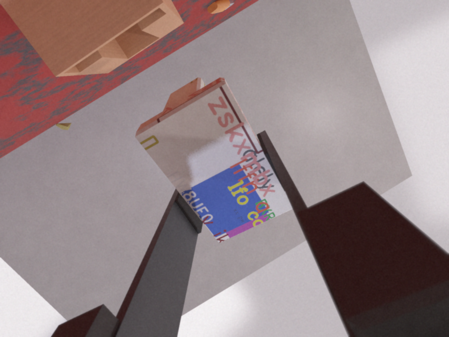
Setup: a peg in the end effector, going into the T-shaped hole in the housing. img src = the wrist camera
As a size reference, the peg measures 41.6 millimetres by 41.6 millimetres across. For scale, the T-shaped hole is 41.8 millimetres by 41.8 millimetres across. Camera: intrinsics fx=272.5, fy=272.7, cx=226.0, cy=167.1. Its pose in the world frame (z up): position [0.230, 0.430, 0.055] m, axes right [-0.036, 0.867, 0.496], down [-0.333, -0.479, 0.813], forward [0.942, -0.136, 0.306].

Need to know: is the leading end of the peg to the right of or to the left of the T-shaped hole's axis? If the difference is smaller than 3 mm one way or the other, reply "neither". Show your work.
Tip at (181, 95), T-shaped hole at (129, 45)
Gap along the axis ≈ 27.7 mm
Pushed straight in, it lands at (145, 35)
Its miss has a component of 18.2 px right
Scale that way ≈ 2.39 px/mm
Offset = 18.2 / 2.39 = 7.6 mm
=> right

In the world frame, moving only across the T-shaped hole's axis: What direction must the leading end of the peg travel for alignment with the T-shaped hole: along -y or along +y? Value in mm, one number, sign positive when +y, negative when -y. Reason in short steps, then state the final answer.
Move right ≈ -7.6 mm, along [0.18, 0.98, 0.00]
Move to the far side ≈ 0.8 mm, along [0.98, -0.18, 0.00]
y: -7.6 × 0.98 + 0.8 × -0.18 = -7.6 mm
=> -7.6

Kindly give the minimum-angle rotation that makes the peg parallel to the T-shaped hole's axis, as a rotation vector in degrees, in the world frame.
[0, -9, 0]

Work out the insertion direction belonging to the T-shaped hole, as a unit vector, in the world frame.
[0.00, 0.00, -1.00]

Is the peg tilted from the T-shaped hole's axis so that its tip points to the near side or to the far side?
near side

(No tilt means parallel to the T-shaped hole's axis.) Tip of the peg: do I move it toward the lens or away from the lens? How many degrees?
Away from the lens, 9°

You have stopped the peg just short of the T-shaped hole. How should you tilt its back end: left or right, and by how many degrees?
Left, 2°

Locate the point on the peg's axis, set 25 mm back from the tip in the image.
(209, 139)

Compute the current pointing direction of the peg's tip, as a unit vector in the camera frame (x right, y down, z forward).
[-0.49, -0.75, -0.45]

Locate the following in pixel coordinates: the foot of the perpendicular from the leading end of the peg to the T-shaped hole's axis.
(166, 103)

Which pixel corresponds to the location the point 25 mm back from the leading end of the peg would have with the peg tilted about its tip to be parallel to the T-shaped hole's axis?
(209, 141)
